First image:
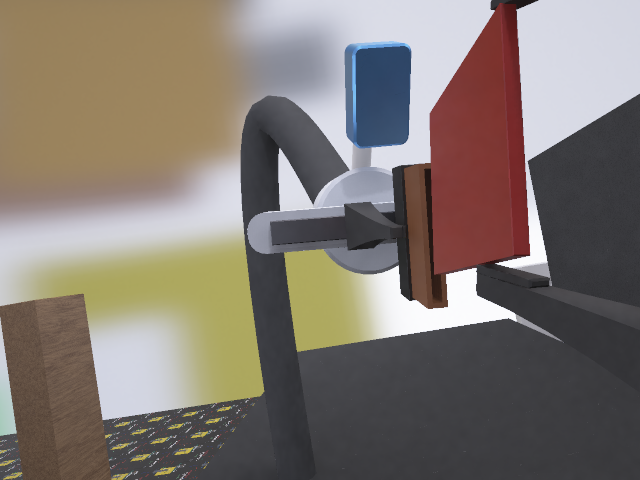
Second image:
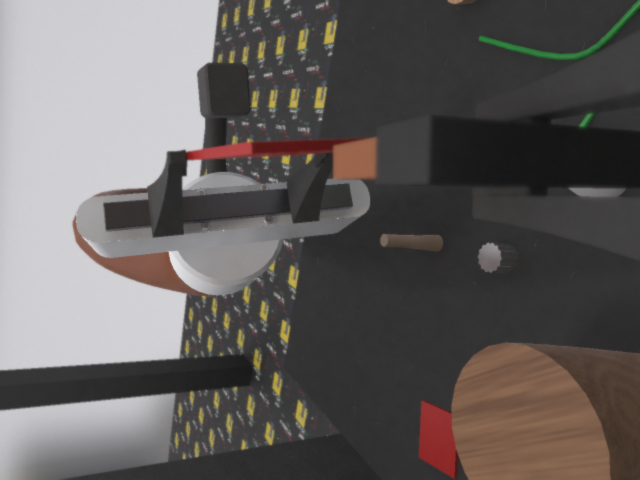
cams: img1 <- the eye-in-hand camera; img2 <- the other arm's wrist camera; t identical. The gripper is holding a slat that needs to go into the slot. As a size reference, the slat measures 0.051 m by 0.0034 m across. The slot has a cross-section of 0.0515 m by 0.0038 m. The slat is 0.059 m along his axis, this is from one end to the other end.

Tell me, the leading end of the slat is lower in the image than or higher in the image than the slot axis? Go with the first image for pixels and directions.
Higher
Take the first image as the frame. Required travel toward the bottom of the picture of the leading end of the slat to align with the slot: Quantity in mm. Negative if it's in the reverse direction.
+15.7
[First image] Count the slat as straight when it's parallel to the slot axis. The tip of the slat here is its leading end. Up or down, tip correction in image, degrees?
Up 12°
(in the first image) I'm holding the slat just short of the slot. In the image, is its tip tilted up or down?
Down
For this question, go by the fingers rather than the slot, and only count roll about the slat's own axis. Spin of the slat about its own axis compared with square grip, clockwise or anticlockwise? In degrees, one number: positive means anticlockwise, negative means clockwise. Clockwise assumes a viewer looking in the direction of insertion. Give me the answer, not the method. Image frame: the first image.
0
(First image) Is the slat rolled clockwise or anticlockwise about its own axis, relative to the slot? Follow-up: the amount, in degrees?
5° clockwise
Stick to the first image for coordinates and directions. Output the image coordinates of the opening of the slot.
(433, 236)
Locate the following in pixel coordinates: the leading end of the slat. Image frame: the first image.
(436, 192)
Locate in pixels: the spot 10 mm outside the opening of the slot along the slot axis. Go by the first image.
(441, 238)
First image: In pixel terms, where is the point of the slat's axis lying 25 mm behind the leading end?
(461, 171)
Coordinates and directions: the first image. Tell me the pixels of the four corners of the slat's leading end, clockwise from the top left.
(429, 114), (439, 114), (444, 274), (433, 274)
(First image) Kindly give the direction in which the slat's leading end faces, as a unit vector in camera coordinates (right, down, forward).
[-0.03, 0.13, 0.99]
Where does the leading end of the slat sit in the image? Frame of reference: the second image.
(326, 144)
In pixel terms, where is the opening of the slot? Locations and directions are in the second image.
(431, 165)
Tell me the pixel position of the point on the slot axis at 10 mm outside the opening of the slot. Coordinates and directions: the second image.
(411, 167)
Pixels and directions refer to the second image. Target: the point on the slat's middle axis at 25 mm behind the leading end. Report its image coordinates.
(287, 149)
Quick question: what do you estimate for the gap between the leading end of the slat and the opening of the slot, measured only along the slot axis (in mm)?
32.9
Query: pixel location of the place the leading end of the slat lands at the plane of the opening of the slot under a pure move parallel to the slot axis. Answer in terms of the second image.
(376, 134)
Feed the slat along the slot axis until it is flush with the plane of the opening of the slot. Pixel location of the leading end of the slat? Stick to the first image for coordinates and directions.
(411, 194)
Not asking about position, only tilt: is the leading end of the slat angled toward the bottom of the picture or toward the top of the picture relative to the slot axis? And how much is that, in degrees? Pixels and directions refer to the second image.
2° down
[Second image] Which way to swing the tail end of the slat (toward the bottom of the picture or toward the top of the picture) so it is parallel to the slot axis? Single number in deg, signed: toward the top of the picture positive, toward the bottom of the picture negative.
-2
